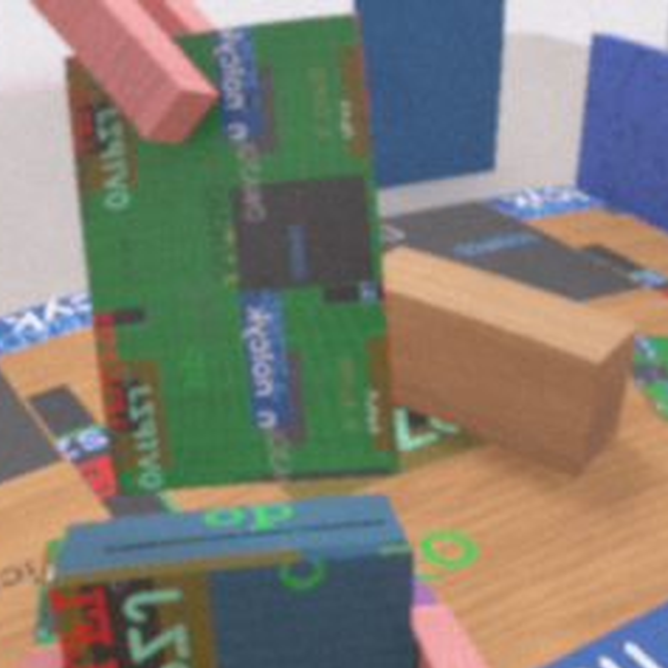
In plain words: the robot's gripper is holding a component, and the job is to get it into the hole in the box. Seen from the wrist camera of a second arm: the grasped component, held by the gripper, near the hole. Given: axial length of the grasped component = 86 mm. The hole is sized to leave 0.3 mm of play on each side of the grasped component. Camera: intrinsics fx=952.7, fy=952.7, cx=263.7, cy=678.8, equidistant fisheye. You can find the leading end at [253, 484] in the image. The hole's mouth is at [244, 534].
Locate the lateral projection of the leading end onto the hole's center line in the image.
[239, 483]
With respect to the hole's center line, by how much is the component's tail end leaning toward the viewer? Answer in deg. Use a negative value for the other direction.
-11.7
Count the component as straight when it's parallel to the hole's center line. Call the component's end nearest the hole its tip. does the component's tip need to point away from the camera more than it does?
yes
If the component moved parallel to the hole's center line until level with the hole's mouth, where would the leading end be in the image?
[257, 536]
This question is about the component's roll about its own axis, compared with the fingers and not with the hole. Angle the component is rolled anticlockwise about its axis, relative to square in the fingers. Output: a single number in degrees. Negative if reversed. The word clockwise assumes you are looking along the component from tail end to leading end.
29.1
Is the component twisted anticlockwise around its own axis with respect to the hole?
No
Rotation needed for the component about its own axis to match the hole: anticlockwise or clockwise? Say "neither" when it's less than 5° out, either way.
Anticlockwise
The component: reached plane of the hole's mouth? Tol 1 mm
No
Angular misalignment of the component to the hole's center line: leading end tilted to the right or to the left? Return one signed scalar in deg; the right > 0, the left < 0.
1.0
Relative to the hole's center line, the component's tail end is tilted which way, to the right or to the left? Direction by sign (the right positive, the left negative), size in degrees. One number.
-1.0
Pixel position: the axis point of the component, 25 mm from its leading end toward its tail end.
[239, 350]
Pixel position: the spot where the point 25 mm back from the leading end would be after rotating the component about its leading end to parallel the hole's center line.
[242, 354]
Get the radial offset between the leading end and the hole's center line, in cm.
0.3
